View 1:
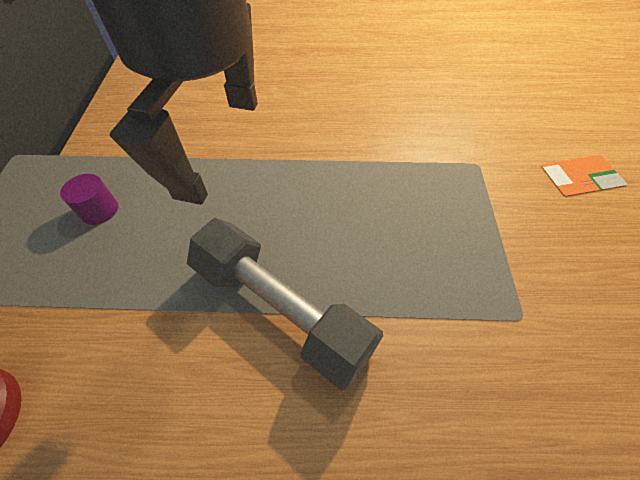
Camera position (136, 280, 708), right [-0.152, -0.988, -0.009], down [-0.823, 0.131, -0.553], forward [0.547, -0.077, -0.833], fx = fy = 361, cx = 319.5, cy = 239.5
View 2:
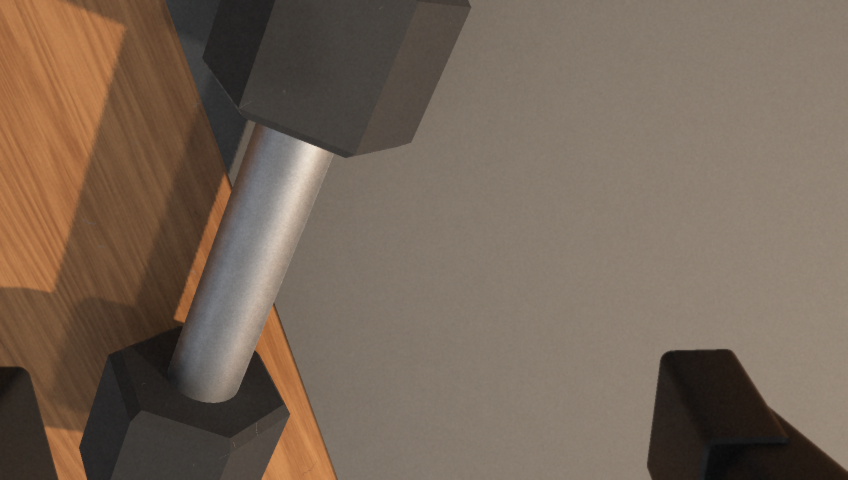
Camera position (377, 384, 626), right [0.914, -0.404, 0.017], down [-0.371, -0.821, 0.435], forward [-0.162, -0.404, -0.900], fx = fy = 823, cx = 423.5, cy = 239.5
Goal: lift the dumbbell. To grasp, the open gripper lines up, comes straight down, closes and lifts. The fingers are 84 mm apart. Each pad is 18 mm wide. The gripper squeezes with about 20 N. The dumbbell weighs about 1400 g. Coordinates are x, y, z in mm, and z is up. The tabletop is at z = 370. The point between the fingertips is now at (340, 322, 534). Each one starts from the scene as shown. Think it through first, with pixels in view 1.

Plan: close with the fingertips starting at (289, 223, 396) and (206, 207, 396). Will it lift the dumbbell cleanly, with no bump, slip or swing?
Open fingertips: (357, 281) and (396, 365)
Their height above the table: 26 mm
Way in: clear.
The fingers overlap it by 20 mm from their tips.
They meet a corner or a slope.
That's too steep for friction to hold.
Answer: No

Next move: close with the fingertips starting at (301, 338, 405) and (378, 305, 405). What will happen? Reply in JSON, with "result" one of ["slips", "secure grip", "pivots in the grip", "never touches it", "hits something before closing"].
Open fingertips: (235, 282) and (264, 213)
Their height above the table: 35 mm
Way in: clear.
The fingers overlap it by 20 mm from their tips.
They meet a corner or a slope.
That's too steep for friction to hold.
Answer: {"result": "slips"}

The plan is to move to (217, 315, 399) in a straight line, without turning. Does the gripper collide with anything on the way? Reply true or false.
Path of the gripper's tip: (219, 146) to (267, 371)
Height above the table: 164 mm to 29 mm
After 168 mm, a finger hits the dumbbell at (292, 302).
Answer: true

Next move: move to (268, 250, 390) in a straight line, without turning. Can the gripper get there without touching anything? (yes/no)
Path of the gripper's tip: (219, 146) to (333, 307)
Height above the table: 164 mm to 20 mm
After 137 mm, a finger hits the dumbbell at (311, 331).
Answer: no

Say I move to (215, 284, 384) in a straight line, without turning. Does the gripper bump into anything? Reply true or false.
Path of the gripper's tip: (219, 146) to (305, 372)
Height above the table: 164 mm to 14 mm
After 168 mm, a finger hits the dumbbell at (298, 296).
Answer: true
